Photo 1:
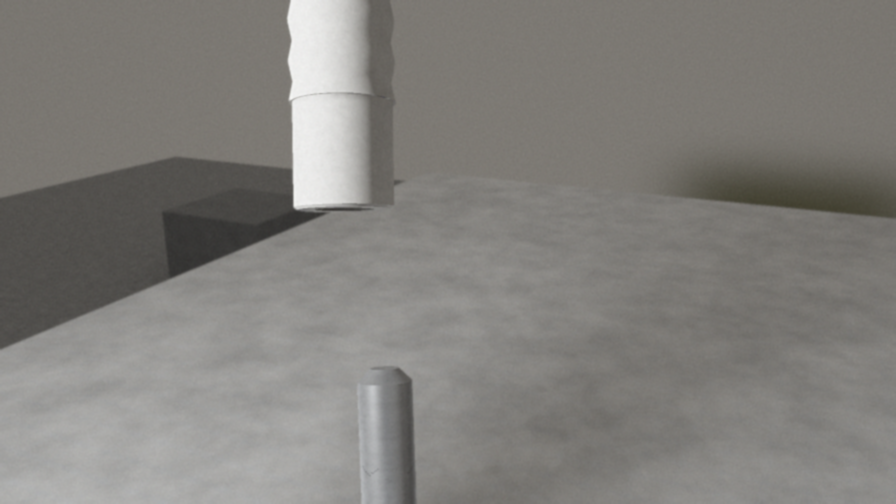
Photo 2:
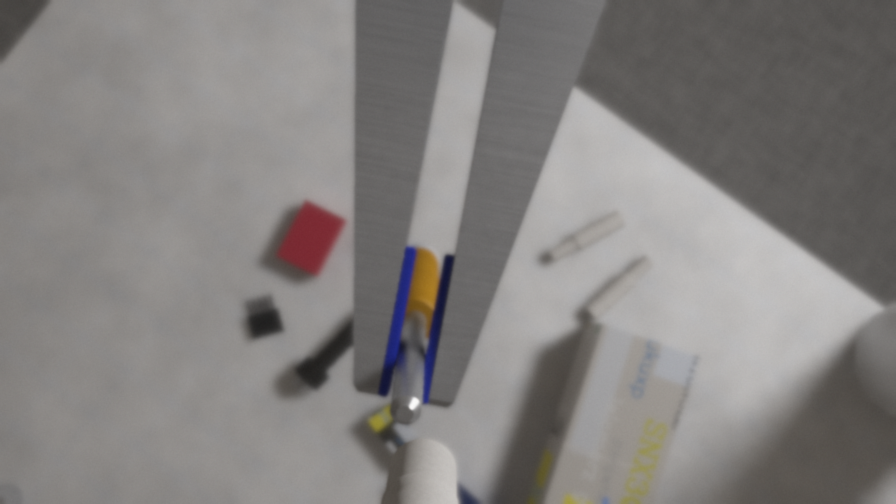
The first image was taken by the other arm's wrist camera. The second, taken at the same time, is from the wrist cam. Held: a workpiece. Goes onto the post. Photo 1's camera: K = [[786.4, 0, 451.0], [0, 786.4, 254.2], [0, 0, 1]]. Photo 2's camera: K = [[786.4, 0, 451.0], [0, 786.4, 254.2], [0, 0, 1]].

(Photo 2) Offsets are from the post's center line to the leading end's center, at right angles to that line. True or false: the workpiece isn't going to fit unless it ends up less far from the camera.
True
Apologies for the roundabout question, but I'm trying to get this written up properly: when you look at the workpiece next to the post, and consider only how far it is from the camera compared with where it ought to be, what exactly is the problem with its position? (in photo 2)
It's too far from the camera
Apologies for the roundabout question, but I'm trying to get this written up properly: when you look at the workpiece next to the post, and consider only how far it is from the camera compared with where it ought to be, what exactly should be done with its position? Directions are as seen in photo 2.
Move it closer to the camera
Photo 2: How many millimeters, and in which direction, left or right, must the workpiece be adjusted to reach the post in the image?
4 mm, left
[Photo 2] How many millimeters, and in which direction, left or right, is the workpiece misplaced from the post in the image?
4 mm, right
